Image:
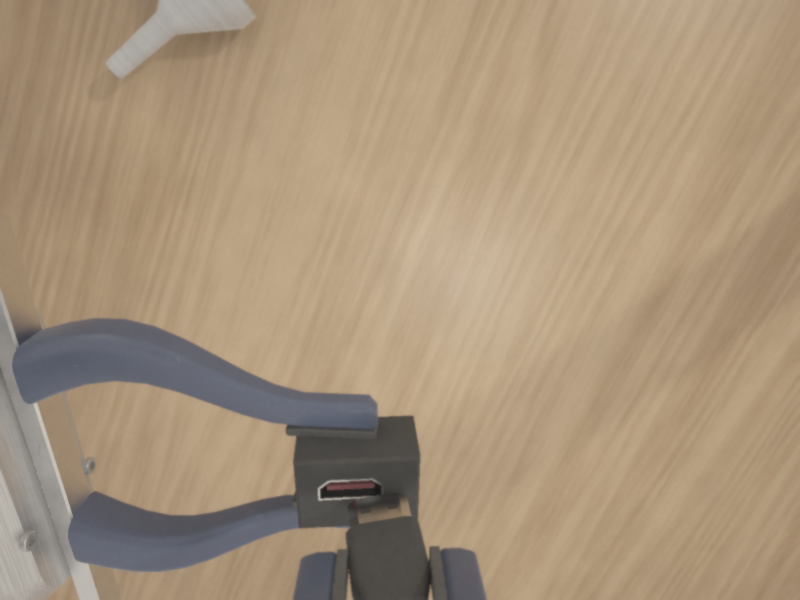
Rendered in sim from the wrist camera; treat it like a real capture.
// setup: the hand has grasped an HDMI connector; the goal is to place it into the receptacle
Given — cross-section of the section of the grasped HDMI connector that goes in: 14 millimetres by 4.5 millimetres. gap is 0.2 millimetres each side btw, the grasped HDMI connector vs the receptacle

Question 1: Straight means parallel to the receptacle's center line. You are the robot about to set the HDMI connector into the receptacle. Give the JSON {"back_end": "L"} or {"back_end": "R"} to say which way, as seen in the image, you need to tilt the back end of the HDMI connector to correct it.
{"back_end": "L"}
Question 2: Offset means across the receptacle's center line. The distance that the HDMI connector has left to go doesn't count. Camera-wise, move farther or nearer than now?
Nearer
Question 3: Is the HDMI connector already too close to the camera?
No
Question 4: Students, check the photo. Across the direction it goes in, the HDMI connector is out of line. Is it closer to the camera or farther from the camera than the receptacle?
Farther
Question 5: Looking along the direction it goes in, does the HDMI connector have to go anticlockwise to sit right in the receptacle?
No
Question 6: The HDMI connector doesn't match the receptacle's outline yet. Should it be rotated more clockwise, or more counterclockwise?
It should be rotated more clockwise.
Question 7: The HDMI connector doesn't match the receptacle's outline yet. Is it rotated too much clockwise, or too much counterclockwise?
It's rotated too much counterclockwise.
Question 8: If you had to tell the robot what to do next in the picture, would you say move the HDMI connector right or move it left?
I'd say move it left.
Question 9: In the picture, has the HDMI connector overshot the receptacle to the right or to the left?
It has overshot to the right.
